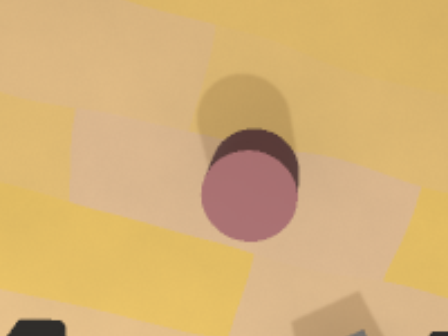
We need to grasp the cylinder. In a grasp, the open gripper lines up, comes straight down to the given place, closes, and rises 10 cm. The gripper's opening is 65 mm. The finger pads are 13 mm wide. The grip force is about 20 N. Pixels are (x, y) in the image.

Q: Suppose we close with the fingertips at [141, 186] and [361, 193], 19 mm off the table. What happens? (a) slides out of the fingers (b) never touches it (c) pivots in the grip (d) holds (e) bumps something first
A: d
